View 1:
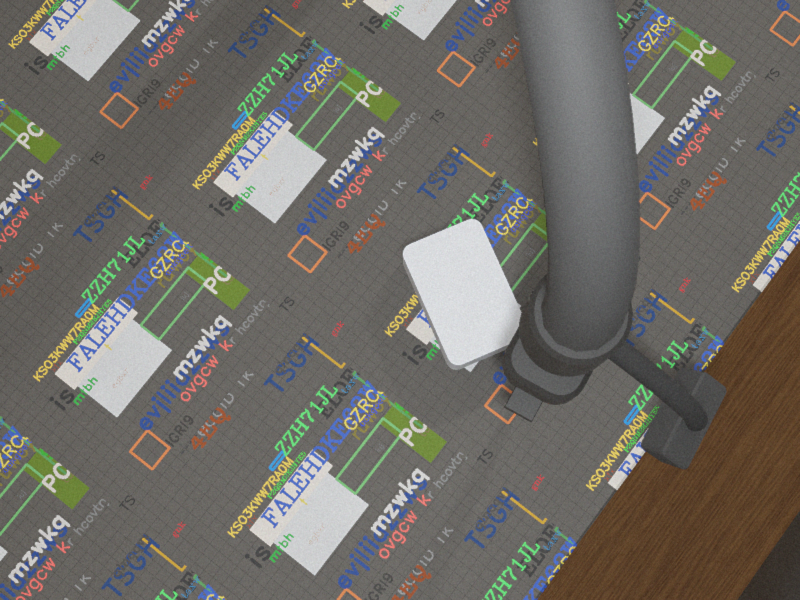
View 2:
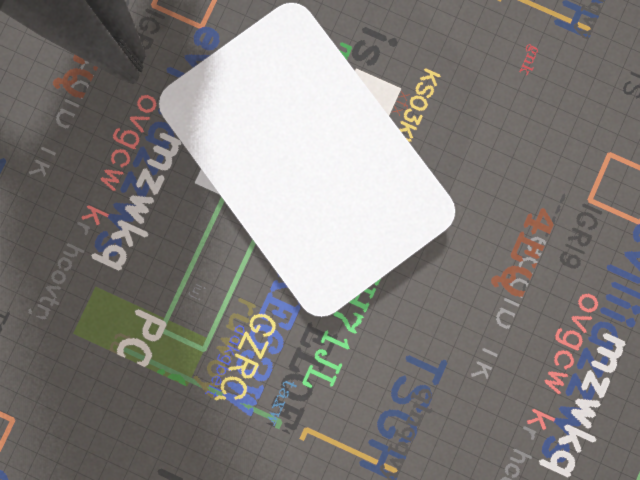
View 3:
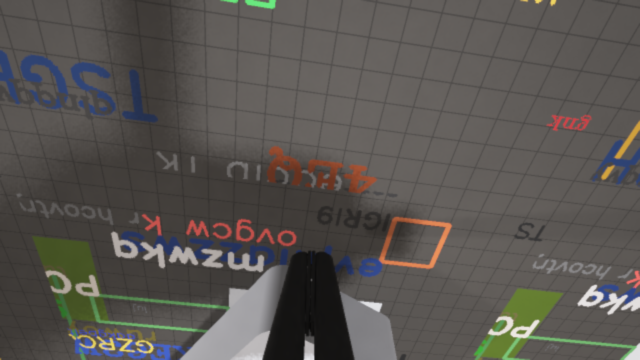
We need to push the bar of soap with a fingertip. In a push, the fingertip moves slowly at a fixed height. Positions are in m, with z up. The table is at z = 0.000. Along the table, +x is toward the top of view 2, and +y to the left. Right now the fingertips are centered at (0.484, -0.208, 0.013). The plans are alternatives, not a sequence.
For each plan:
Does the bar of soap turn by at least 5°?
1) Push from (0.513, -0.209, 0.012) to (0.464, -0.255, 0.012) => No.
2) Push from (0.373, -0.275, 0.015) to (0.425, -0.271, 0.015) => No.
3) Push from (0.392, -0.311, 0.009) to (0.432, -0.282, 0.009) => No.
